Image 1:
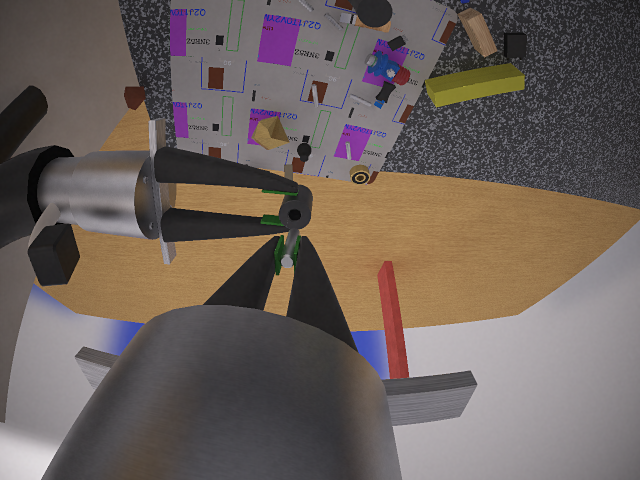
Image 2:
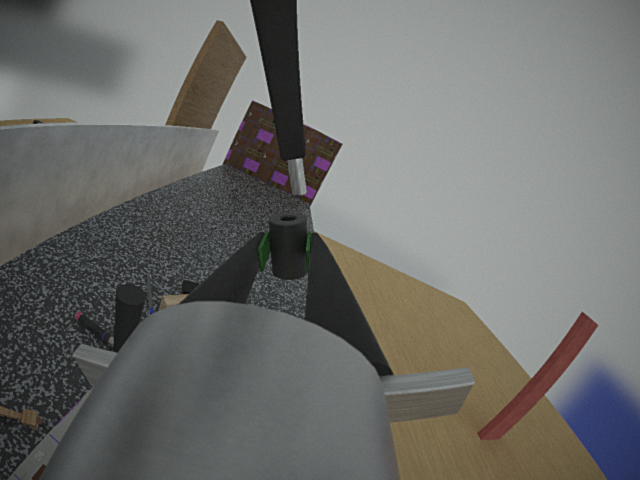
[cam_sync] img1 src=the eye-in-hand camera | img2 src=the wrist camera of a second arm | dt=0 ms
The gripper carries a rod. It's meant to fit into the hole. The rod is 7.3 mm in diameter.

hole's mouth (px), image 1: (294, 215)
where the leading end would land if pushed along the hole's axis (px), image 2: (299, 217)
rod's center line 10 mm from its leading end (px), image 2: (296, 175)
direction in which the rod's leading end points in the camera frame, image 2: [0.11, 0.90, 0.41]
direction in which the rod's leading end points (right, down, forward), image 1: [0.01, -0.38, 0.93]
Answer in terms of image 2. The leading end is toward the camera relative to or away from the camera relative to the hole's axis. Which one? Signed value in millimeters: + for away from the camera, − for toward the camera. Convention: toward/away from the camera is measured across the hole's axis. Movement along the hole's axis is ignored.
1
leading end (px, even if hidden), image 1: (294, 233)
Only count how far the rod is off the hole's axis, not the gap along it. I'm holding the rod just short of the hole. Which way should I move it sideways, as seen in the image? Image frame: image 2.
Left.
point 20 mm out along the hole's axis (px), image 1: (291, 230)
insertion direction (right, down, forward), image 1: [0.01, -0.49, 0.87]
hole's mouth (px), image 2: (288, 217)
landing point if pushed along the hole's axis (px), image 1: (296, 224)
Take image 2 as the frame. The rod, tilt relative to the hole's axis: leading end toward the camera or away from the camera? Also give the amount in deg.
0°
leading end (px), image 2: (299, 194)
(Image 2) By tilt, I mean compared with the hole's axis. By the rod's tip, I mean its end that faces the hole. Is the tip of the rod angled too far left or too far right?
Too far right
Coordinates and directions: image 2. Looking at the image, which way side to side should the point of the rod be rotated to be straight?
Left
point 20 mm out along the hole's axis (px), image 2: (287, 179)
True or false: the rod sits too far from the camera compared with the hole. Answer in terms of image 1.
True
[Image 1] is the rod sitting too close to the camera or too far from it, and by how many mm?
too far from the camera, 6 mm
